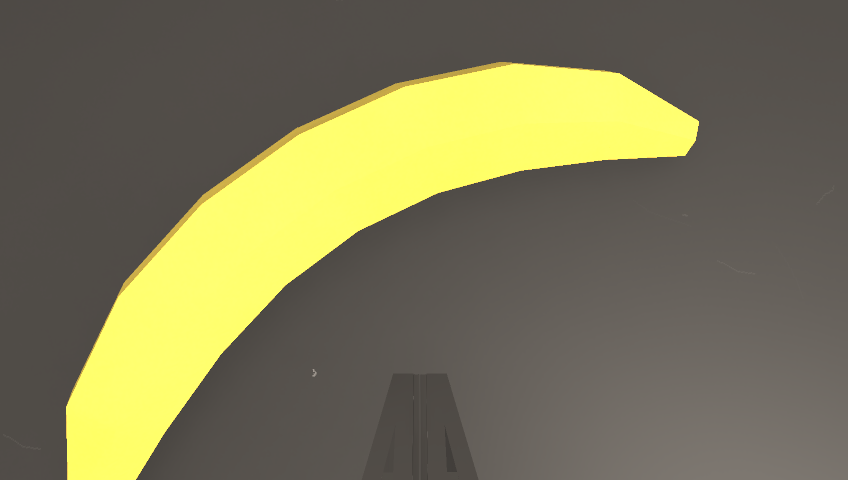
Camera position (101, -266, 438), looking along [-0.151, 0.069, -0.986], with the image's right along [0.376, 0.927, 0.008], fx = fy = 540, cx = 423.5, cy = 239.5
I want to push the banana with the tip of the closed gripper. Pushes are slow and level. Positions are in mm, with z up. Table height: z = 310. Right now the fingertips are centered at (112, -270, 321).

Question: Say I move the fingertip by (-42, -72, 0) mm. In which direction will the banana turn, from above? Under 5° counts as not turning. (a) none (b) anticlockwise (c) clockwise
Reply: c

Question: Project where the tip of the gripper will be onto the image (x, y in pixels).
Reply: (32, 328)

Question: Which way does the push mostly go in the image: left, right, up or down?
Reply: left
